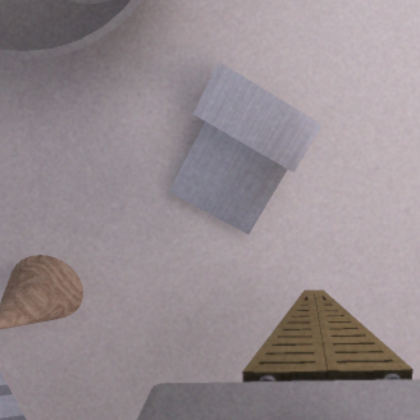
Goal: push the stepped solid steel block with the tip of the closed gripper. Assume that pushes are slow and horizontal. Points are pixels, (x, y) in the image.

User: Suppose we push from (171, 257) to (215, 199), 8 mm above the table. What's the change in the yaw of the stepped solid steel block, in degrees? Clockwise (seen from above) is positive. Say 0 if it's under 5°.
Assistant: 0
